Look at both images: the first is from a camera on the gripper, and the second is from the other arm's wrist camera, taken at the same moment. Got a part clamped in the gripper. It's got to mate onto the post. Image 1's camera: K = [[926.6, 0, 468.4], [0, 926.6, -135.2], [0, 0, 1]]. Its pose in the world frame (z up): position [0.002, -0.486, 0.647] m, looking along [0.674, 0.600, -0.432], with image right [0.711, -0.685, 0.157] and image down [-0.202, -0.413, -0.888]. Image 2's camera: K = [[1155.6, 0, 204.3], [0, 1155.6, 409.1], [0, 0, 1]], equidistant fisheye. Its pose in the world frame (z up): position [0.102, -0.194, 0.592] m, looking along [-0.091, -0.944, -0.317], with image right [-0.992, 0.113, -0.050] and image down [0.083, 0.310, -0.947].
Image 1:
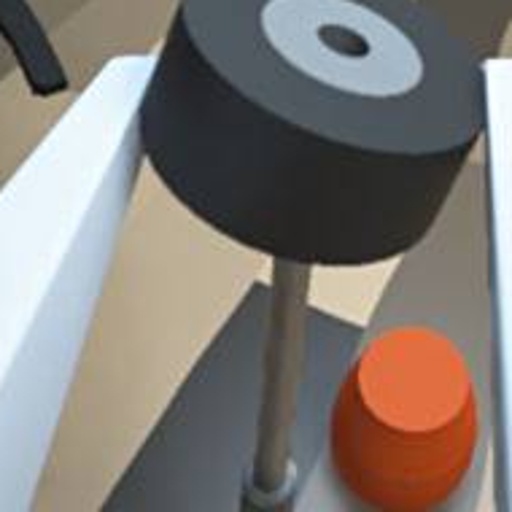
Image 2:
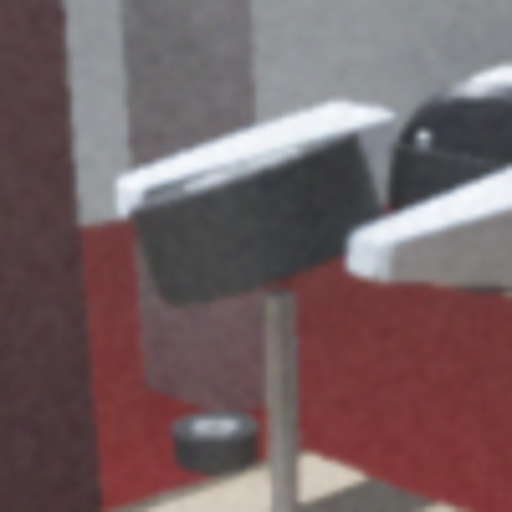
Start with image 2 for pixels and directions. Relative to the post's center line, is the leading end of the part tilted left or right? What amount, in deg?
17° right
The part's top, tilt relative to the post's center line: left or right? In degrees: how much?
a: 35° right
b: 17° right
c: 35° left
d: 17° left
d
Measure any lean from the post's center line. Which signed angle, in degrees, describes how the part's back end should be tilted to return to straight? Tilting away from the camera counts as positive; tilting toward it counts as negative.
-2°
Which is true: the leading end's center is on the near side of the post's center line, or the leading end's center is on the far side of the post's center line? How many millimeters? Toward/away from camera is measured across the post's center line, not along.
3.7 mm to the near side
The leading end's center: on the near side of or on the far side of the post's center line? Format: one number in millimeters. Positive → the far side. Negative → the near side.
-3.7
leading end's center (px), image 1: (294, 148)
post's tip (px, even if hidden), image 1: (298, 200)
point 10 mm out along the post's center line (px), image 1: (304, 148)
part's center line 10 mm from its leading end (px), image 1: (320, 92)
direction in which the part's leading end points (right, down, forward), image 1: [-0.41, 0.87, 0.27]
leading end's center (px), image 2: (275, 262)
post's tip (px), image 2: (278, 292)
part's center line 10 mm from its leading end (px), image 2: (257, 213)
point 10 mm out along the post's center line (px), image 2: (277, 241)
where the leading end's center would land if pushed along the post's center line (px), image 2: (276, 297)
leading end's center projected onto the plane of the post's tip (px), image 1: (291, 181)
